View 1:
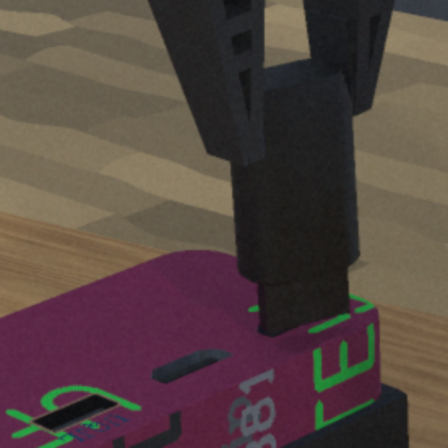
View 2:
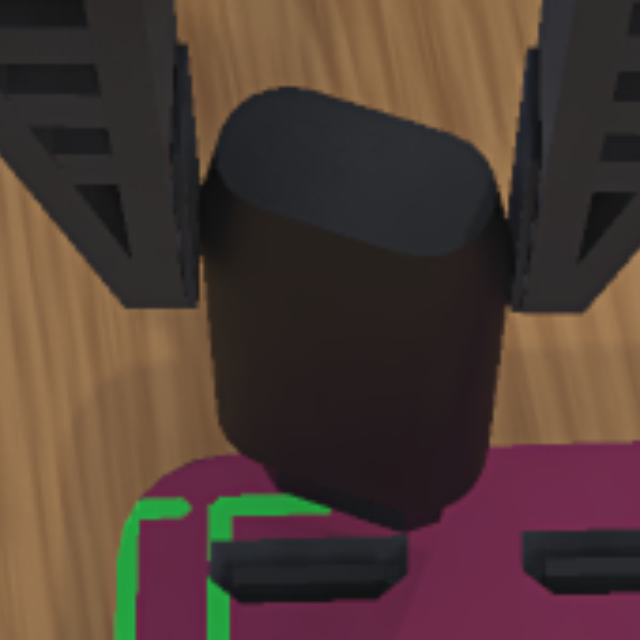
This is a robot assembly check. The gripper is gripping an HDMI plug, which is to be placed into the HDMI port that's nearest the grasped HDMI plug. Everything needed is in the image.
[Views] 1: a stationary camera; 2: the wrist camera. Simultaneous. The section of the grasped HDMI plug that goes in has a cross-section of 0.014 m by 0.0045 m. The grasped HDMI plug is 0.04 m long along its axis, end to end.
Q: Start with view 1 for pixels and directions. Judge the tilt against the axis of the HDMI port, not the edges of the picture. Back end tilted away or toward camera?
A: toward
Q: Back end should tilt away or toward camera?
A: away
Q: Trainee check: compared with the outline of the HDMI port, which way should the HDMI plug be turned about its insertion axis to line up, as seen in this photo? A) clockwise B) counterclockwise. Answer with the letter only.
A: B
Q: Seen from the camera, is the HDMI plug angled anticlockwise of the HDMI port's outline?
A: No
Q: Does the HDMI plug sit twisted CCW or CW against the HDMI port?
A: It sits twisted 20° CW.
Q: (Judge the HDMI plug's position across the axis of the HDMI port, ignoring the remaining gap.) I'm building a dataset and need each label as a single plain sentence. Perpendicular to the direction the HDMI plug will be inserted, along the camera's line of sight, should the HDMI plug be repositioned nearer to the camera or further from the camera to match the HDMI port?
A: It should be repositioned further from the camera.
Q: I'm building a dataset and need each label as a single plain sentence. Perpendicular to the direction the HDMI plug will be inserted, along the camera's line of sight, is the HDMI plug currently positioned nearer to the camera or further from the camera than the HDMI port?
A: It is positioned nearer to the camera.
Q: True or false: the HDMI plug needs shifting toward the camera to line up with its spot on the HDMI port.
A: False
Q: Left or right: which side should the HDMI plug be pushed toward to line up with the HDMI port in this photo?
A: left
